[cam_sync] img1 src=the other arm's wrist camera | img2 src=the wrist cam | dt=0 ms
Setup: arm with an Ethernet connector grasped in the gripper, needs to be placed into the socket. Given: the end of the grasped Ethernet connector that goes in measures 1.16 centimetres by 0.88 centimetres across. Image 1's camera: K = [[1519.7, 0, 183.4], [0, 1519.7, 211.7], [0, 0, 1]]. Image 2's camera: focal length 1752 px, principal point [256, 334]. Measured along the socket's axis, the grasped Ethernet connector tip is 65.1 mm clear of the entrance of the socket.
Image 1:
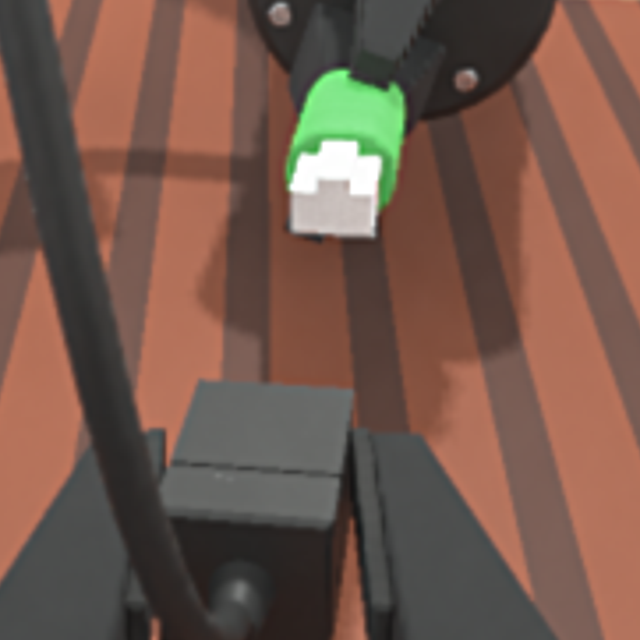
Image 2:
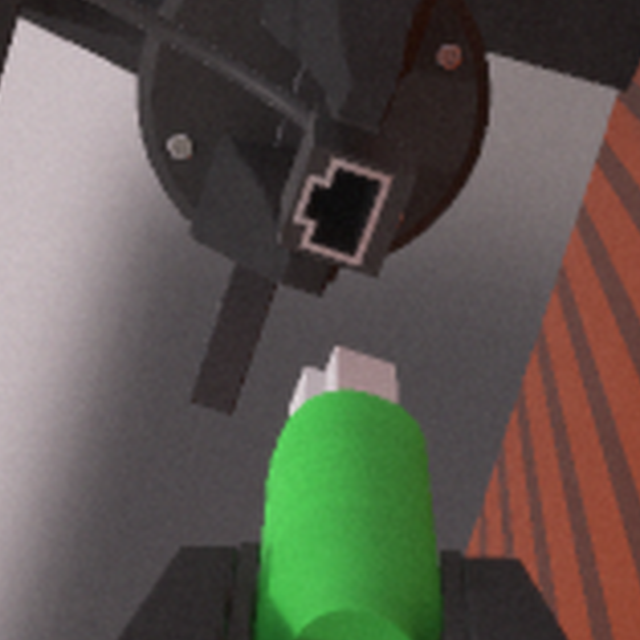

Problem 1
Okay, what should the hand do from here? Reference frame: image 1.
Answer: It's lined up and straight, so push it straight in.
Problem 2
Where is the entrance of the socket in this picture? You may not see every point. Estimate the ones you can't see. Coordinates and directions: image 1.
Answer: [275, 449]
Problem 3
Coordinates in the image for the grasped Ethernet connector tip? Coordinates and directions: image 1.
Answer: [331, 213]
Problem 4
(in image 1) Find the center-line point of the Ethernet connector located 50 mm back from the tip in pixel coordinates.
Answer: [357, 104]
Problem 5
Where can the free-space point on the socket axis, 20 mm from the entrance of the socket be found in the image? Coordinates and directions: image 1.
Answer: [297, 359]
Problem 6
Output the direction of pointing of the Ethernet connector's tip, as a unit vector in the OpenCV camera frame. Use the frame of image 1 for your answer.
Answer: [-0.18, 0.37, -0.91]
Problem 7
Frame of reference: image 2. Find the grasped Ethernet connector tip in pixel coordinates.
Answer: [346, 401]
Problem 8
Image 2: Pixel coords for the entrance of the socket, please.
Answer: [345, 212]
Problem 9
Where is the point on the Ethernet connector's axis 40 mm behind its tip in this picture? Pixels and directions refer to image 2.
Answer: [348, 594]
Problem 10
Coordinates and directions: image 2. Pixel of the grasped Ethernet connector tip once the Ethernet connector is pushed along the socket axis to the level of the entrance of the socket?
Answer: [346, 212]
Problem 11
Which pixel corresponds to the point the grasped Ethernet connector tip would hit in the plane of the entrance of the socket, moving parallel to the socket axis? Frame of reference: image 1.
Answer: [275, 449]
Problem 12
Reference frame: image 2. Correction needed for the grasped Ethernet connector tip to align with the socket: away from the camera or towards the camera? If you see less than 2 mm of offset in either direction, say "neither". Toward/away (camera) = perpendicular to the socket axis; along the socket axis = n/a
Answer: neither
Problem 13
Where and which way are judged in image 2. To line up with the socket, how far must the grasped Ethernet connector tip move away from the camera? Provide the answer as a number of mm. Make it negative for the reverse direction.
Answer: 0
